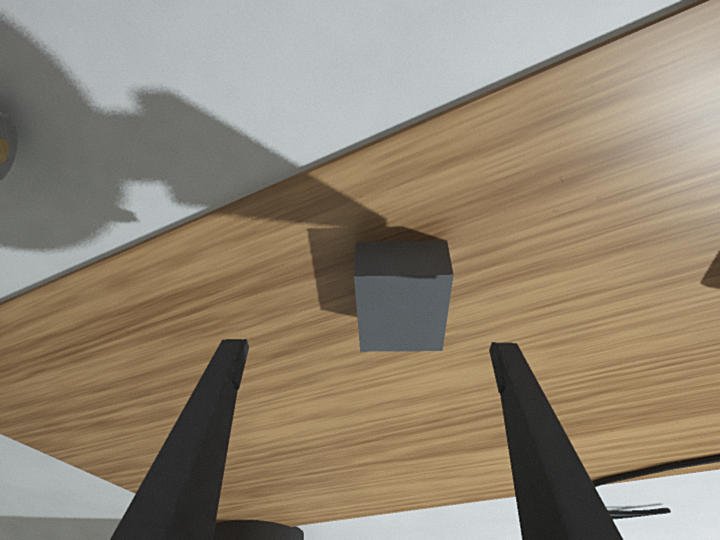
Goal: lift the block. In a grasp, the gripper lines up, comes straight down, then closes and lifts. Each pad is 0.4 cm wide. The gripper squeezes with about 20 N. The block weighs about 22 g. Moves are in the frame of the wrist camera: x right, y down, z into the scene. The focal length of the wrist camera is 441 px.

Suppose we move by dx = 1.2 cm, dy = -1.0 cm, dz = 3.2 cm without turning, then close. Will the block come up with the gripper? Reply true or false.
true
